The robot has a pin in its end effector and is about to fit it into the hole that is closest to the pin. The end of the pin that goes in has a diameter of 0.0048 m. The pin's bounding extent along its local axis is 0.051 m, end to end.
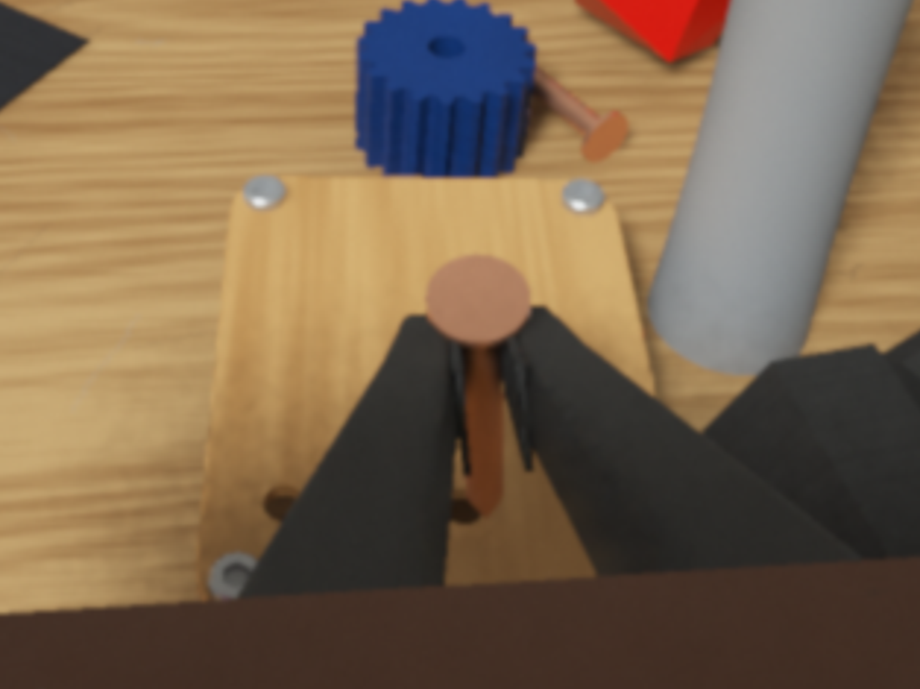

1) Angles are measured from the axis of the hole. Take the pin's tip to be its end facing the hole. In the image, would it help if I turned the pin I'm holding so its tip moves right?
No

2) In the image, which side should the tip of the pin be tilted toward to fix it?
Left

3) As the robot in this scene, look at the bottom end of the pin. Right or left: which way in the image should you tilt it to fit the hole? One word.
left

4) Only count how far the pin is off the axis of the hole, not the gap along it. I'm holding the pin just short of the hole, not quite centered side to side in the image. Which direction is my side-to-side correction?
Leftward.

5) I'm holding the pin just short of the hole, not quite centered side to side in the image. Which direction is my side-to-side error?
Rightward.

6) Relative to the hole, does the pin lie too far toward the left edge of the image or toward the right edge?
It lies too far toward the right edge.

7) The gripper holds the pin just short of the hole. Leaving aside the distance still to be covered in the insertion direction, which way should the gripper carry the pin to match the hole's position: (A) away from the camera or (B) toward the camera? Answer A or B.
A

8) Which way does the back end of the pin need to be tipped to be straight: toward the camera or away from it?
The back end needs to be tipped away from the camera.

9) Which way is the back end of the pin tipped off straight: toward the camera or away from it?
The back end is tipped toward the camera.
